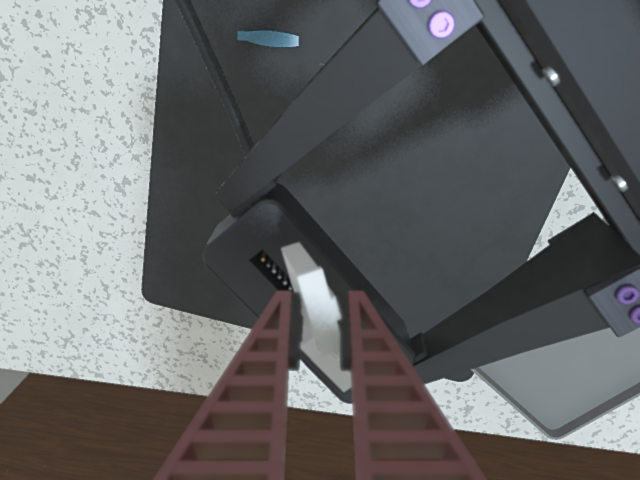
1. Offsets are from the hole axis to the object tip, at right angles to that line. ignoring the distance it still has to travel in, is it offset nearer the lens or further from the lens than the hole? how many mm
nearer the lens, 7.2 mm
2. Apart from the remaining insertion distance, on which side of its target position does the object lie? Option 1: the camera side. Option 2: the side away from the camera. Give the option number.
1
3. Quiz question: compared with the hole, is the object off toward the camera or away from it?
Toward it
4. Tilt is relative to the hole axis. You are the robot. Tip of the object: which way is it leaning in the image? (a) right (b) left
b
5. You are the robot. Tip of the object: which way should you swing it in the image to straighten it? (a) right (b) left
a
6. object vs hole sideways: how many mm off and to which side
6.3 mm, right
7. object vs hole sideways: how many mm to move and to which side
6.3 mm, left
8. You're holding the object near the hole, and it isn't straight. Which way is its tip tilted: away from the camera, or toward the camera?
away
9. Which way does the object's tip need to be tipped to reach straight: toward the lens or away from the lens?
Toward the lens, by 10.2°.
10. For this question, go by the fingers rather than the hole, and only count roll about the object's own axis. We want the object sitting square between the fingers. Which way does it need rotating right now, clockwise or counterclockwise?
It needs rotating clockwise, by 15.3°.
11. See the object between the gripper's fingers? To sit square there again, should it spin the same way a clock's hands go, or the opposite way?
It should spin the same way as a clock's hands, by 15.3°.
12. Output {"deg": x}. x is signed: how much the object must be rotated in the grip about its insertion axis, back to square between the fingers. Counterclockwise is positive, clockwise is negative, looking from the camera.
{"deg": -15.3}
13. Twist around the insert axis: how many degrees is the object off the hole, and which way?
25.3°, clockwise
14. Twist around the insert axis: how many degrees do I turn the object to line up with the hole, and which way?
25.3°, counterclockwise
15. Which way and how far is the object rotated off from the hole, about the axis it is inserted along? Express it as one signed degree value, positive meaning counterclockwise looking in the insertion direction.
-25.3°
